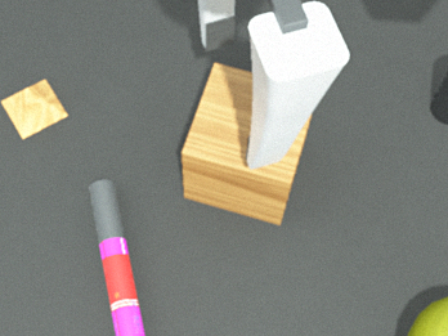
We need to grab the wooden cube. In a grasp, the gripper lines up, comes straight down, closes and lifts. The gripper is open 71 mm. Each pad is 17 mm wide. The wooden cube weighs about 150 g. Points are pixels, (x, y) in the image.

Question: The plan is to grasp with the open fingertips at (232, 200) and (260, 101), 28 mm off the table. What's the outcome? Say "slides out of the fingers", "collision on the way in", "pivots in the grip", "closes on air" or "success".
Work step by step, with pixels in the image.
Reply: Way in: clear.
The fingers overlap it by 35 mm from their tips.
Width at the pads: 63 mm
Once gripped, the pads press on it head-on.
Weight: about 150 g
Center of mass: (248, 146), 2 mm horizontally from the middle of where it's gripped
The pads can hold that.
Answer: success
